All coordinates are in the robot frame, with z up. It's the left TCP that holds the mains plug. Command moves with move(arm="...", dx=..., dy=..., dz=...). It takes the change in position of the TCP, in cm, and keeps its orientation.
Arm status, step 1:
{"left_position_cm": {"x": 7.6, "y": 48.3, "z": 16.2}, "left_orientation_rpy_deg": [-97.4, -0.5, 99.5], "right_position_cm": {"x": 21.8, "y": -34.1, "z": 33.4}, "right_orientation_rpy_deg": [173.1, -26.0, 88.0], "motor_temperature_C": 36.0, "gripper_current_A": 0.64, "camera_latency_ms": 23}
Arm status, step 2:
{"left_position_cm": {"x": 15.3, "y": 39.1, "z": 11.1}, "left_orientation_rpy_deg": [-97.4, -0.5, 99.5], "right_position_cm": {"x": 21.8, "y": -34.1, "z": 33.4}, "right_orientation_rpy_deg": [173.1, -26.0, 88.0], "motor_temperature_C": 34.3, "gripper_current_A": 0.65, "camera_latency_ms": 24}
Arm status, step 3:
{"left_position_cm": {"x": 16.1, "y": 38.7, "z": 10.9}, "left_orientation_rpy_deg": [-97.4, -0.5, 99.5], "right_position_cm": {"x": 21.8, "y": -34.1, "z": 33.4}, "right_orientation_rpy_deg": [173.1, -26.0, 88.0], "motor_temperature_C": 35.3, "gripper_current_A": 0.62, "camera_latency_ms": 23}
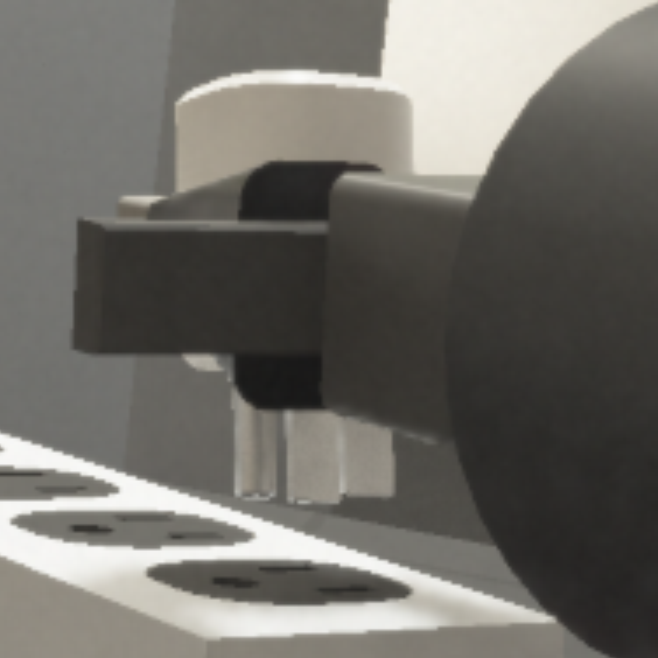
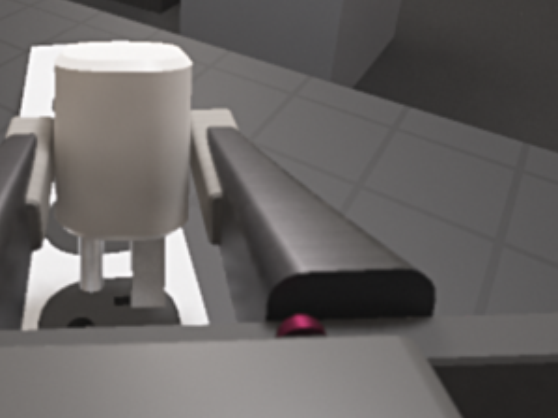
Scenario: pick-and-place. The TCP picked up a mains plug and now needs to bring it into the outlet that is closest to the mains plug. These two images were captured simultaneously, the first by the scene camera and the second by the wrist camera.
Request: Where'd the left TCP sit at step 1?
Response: {"x": 7.6, "y": 48.3, "z": 16.2}
